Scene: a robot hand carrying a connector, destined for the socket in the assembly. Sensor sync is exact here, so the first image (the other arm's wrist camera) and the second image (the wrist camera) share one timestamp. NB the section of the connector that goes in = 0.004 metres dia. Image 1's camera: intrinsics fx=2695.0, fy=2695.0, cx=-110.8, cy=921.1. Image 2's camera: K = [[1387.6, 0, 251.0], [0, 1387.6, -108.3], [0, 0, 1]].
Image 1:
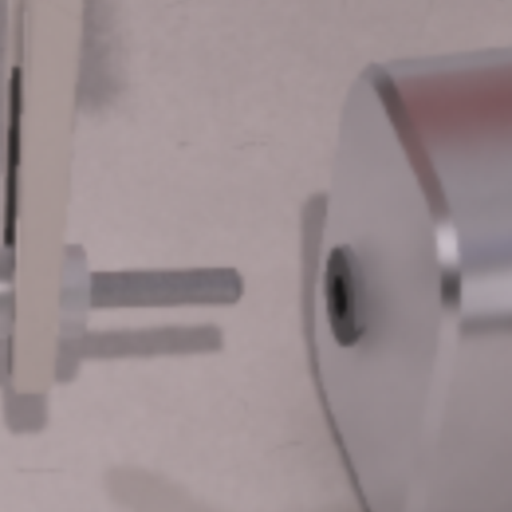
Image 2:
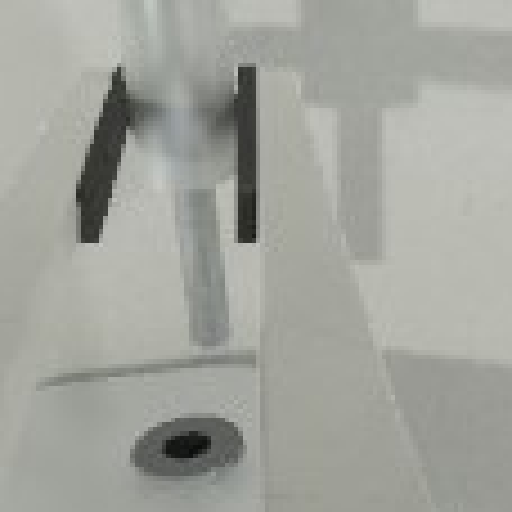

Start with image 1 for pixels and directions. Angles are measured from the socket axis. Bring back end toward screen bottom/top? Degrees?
Toward screen bottom, 5°
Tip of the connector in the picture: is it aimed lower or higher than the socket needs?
lower
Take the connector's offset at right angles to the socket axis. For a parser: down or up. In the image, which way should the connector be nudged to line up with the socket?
down
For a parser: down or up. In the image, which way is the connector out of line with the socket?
up
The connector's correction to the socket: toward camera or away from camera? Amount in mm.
Toward camera, 2.8 mm.
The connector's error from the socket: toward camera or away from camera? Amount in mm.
Away from camera, 2.8 mm.
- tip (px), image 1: [238, 285]
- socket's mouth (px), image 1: [340, 296]
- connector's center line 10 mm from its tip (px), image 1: [150, 288]
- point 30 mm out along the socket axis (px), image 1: [73, 330]
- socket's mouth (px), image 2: [187, 445]
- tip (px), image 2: [211, 339]
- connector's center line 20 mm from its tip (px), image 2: [188, 146]
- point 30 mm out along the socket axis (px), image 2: [143, 149]
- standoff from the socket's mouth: 10.5 mm
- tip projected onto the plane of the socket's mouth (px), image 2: [226, 441]
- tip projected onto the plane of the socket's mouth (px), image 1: [330, 274]
